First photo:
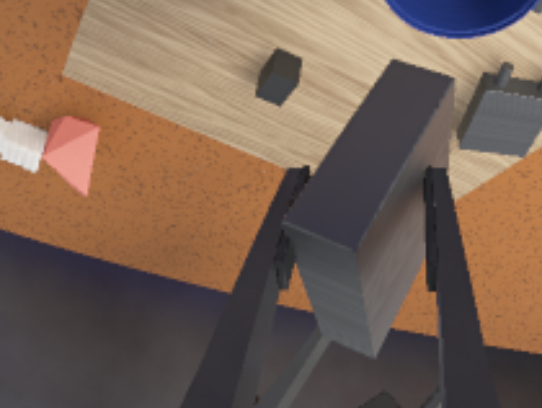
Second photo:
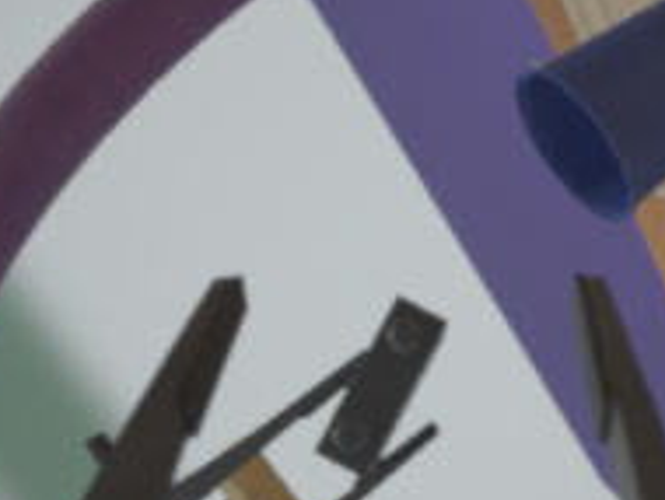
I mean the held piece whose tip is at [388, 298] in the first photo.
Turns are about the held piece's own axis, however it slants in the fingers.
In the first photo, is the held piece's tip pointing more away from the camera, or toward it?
away
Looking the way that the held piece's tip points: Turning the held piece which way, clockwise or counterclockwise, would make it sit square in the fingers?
counterclockwise
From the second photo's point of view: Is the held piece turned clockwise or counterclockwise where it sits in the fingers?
counterclockwise
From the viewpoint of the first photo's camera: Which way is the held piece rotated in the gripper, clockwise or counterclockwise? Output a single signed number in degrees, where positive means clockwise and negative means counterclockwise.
+24
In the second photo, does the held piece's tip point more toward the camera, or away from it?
toward
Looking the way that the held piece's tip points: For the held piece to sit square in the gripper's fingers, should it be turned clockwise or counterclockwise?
counterclockwise
